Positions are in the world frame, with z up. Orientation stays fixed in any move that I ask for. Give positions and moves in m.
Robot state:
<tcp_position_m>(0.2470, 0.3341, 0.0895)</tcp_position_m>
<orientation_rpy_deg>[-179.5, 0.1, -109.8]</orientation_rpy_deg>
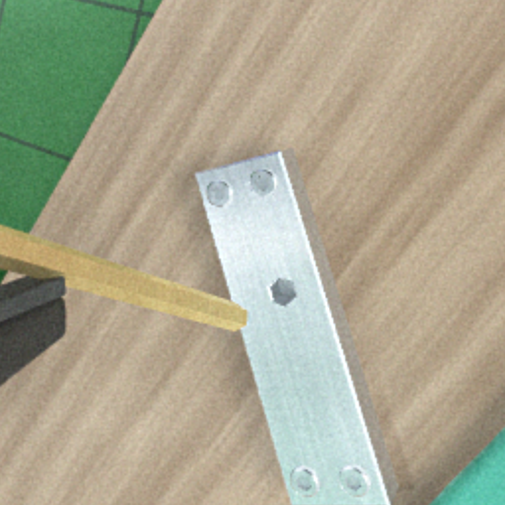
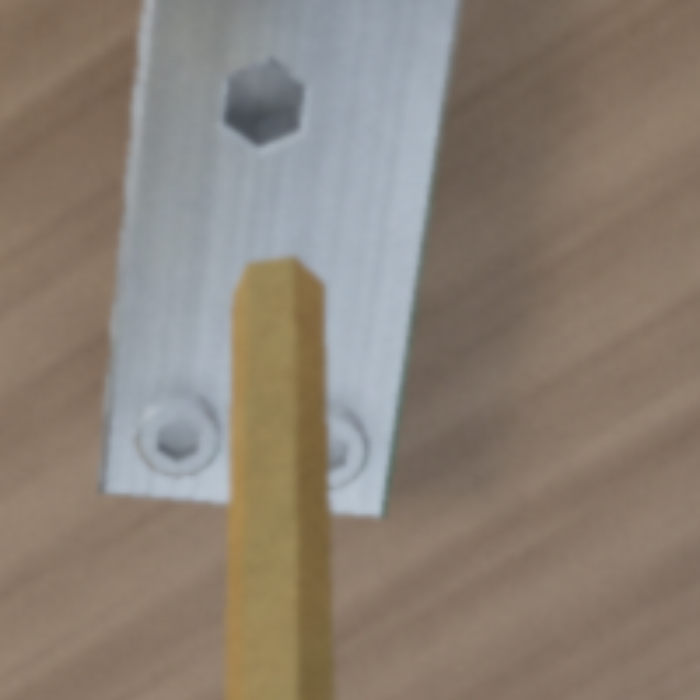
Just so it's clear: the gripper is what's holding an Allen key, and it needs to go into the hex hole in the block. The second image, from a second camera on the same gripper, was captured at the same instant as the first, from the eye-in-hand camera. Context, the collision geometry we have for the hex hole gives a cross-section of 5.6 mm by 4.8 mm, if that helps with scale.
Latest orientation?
[-179.5, 0.1, -109.8]
